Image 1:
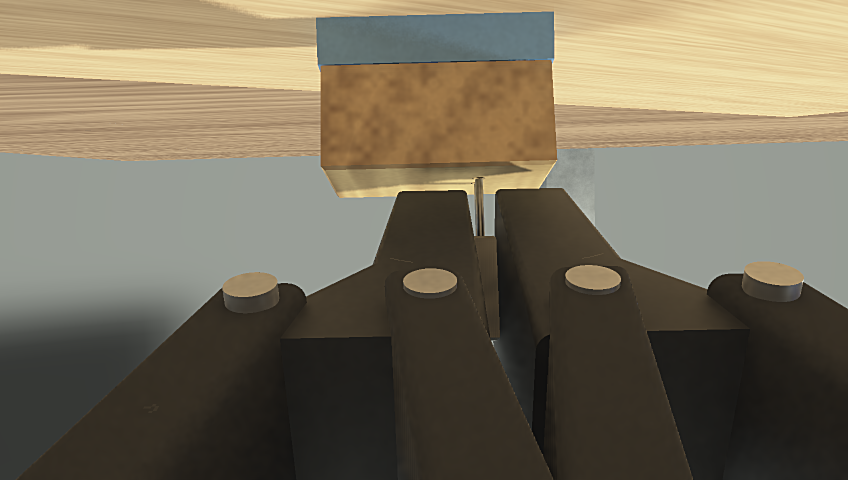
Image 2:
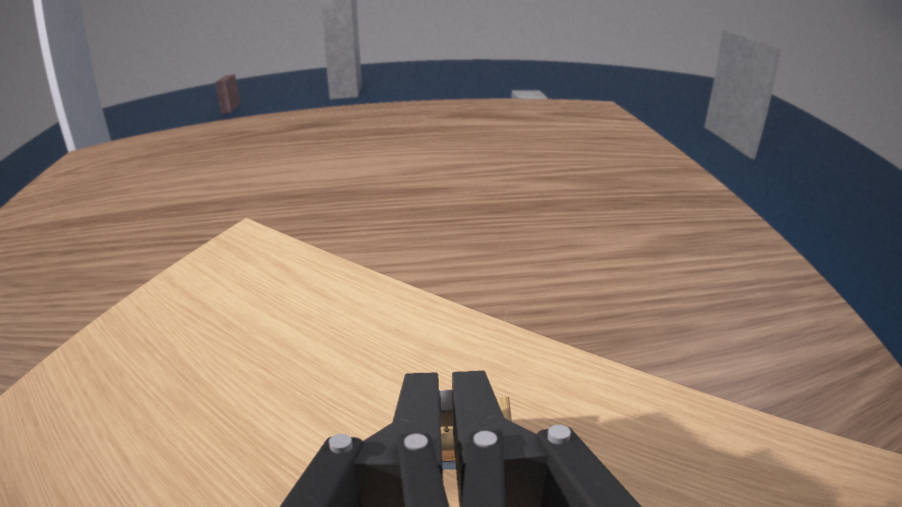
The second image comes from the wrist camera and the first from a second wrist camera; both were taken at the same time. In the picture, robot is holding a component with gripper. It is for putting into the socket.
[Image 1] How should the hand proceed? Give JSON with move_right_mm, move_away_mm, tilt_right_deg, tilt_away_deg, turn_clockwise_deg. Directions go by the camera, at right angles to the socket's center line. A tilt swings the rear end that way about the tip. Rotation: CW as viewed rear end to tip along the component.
{"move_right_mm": 0.0, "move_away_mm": 0.0, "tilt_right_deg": 0, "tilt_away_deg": 0, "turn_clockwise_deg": 0}
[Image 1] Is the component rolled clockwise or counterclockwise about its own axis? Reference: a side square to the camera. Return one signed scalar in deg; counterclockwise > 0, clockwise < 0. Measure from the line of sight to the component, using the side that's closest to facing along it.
-4
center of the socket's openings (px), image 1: [478, 180]
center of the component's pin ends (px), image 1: [478, 182]
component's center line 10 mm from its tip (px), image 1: [480, 257]
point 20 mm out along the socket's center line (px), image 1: [483, 333]
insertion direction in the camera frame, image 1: [-0.02, -0.99, 0.17]
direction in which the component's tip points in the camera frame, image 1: [-0.02, -0.98, 0.17]
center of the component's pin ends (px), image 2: [446, 425]
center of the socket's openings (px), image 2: [446, 425]
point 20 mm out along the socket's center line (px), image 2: [446, 401]
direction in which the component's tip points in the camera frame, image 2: [-0.01, 0.65, 0.76]
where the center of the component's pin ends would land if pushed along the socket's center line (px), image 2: [446, 425]
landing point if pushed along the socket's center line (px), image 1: [478, 180]
